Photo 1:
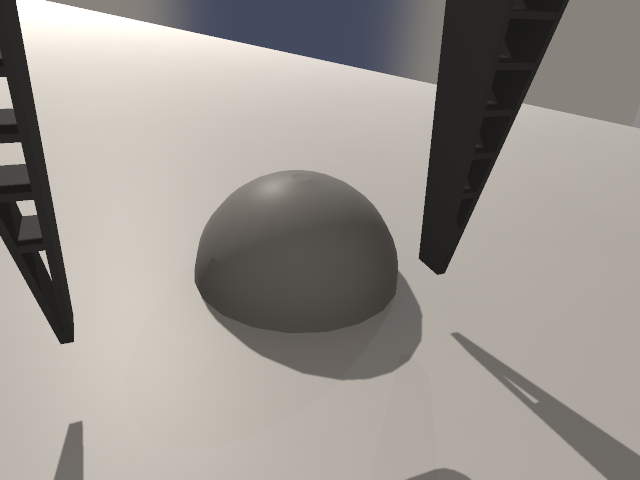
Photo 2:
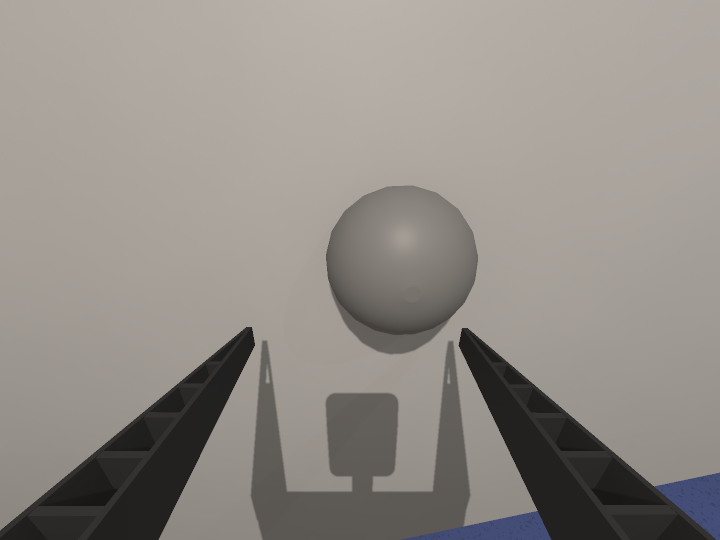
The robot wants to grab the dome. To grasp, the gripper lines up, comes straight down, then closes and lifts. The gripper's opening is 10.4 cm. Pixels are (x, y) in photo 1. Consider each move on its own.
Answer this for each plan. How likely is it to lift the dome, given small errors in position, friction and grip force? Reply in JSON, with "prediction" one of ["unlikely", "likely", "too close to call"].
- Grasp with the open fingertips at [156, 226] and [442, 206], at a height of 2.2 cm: {"prediction": "too close to call"}
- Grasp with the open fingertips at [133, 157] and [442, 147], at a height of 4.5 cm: {"prediction": "unlikely"}
